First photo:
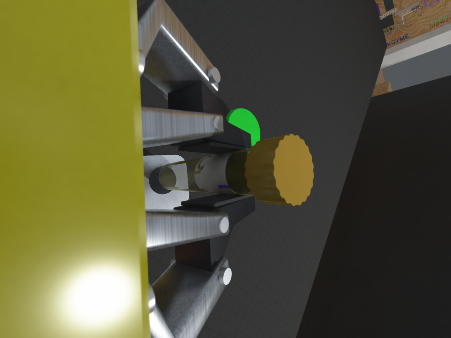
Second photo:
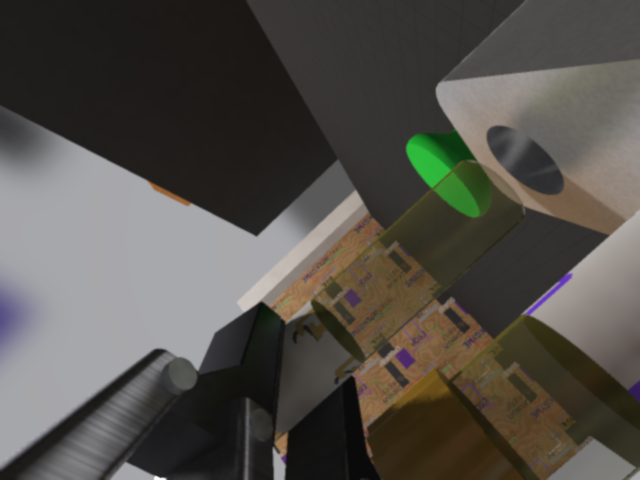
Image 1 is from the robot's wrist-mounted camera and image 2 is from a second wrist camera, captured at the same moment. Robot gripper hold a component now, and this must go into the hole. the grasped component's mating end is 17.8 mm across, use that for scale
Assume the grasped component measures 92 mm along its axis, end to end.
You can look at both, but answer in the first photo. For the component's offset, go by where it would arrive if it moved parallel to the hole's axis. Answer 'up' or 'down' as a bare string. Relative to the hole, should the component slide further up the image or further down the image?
down
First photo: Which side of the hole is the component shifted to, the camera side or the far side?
The far side, 2.8 mm.
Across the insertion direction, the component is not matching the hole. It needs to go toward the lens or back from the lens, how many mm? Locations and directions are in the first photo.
Toward the lens, 2.8 mm.
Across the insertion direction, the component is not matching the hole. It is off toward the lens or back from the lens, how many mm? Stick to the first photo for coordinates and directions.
Back from the lens, 2.8 mm.
